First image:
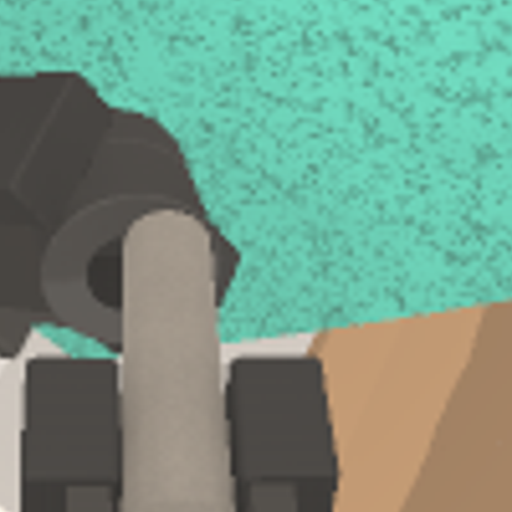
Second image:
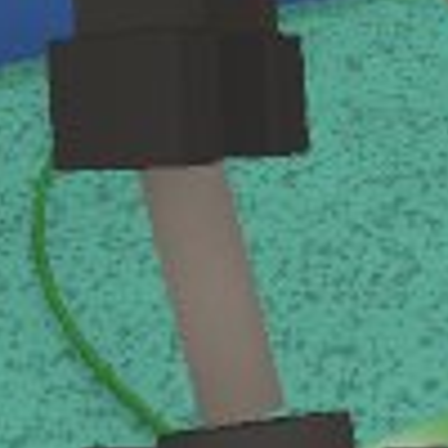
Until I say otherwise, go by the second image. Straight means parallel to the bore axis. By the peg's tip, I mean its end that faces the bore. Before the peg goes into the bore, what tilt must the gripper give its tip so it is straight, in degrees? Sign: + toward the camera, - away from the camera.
+7°

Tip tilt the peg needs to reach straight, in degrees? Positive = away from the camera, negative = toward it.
-7°

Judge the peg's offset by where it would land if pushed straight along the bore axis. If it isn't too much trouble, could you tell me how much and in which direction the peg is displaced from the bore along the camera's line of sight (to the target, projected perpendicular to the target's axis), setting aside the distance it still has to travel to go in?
5.7 mm away from the camera

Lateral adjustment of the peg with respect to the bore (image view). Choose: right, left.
Right

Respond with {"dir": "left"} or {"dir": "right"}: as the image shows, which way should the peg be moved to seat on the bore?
{"dir": "right"}

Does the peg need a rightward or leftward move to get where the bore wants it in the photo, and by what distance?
Rightward, 1.1 mm

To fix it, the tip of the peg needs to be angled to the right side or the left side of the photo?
It needs to be angled to the left side.
